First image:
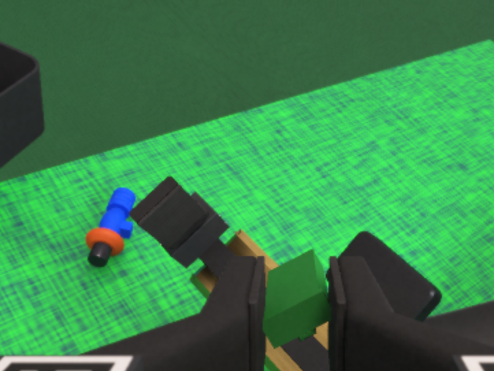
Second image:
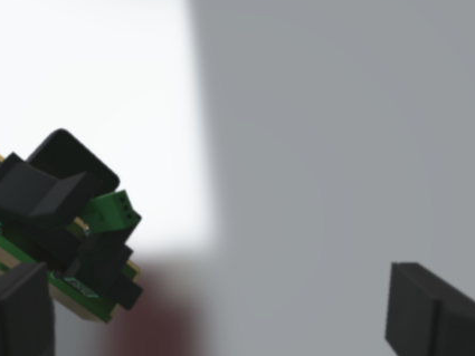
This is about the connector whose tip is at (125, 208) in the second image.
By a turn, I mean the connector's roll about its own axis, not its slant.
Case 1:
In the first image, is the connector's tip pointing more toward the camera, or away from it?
away
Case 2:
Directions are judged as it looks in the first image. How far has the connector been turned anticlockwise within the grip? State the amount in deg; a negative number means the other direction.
28.2
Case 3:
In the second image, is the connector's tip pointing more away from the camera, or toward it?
toward
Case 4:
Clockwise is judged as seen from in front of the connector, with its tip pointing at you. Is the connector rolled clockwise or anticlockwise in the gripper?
clockwise
